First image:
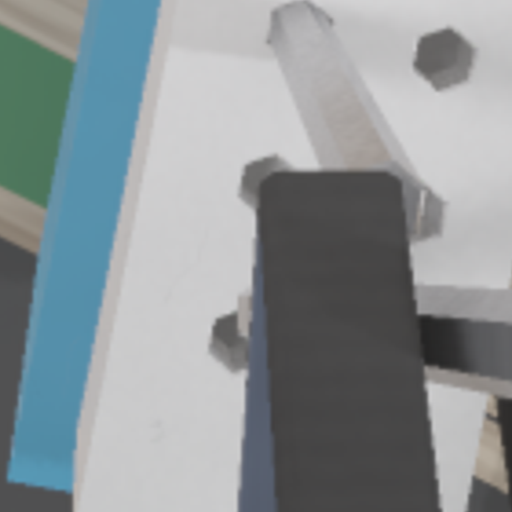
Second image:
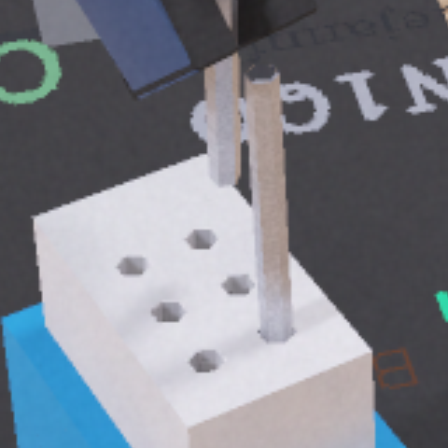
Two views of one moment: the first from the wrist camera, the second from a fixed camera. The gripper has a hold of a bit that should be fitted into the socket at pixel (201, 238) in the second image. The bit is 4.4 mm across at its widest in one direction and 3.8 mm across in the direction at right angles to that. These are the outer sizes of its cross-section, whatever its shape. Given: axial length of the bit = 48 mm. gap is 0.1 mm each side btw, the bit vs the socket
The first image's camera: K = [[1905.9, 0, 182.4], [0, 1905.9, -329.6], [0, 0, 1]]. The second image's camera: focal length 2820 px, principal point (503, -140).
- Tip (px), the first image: (266, 312)
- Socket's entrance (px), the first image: (239, 342)
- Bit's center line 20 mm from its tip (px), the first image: (364, 324)
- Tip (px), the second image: (225, 175)
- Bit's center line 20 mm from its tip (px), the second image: (222, 93)
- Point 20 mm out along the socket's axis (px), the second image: (192, 123)
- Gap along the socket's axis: 16.1 mm
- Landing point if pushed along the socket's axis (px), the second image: (231, 267)
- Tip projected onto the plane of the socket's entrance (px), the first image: (249, 234)
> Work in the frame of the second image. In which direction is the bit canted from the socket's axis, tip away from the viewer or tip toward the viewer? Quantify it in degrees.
20° away
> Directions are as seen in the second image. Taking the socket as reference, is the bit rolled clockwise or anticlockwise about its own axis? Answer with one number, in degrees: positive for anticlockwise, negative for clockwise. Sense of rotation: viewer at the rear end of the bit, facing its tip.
11
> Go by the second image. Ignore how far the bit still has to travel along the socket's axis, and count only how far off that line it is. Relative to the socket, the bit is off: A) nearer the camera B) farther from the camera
A
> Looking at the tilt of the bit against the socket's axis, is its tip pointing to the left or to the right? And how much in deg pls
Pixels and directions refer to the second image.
1° left
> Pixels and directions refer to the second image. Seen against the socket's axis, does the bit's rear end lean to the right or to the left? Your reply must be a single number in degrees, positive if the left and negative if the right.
-1
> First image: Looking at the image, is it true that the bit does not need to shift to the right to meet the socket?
Yes
